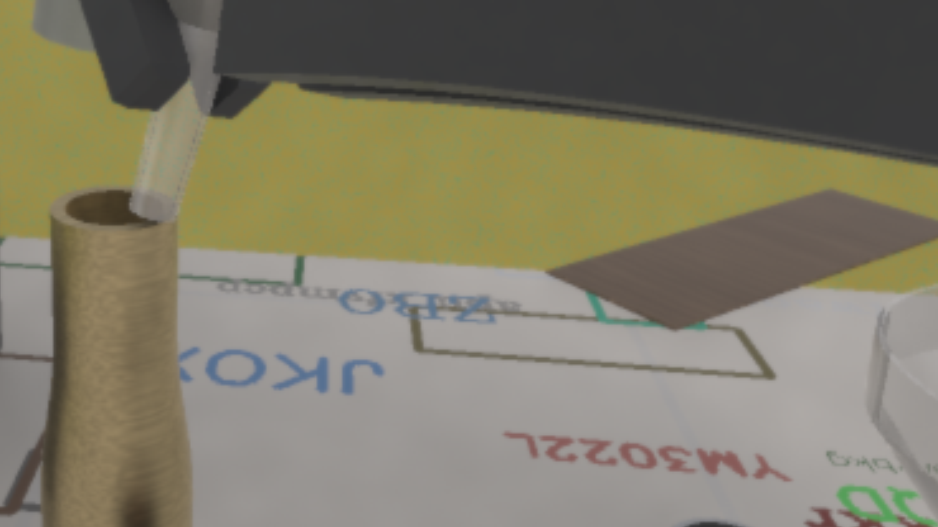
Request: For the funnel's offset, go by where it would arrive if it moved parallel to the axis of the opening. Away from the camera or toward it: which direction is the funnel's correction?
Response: Away from the camera.
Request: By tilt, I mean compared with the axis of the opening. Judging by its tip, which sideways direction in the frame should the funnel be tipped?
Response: Right
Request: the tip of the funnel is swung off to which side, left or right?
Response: left
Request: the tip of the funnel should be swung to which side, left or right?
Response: right
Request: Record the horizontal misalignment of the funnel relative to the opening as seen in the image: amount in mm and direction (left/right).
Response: 6 mm right
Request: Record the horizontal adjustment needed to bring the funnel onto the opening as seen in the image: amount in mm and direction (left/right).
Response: 6 mm left
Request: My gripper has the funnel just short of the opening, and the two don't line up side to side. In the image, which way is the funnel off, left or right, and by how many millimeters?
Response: Right, 6 mm
